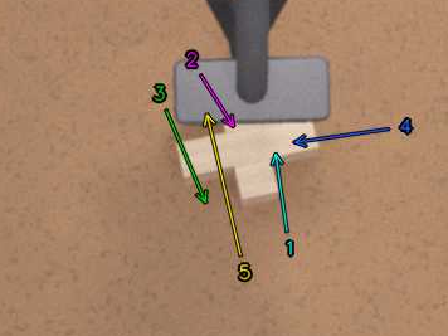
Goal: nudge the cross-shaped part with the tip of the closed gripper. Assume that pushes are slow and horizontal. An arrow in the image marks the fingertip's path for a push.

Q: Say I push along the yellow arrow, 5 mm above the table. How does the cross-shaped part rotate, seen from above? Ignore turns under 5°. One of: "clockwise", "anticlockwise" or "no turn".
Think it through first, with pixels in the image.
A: The push goes from (240, 255) to (207, 114).
In the image, it goes mostly up.
The center of mass is at (247, 149).
The push's line passes left of the center of mass.
Pushing up, left of the center of mass, turns it clockwise.
Answer: clockwise
